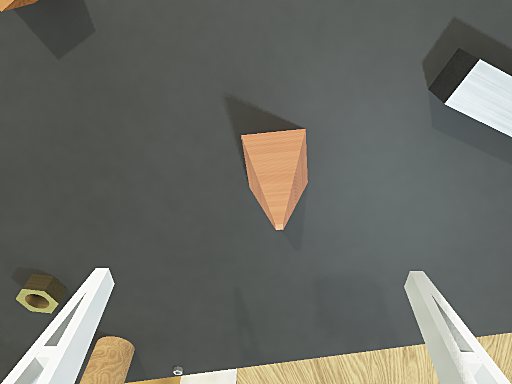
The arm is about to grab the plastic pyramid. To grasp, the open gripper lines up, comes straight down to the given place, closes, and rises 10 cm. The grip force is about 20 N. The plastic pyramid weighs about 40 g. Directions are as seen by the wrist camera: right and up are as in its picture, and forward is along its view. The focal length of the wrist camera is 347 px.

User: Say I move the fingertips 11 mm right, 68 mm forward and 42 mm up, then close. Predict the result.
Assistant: The fingers miss it, and close on air.

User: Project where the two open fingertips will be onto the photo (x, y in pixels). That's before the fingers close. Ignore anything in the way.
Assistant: (185, 165) and (370, 165)
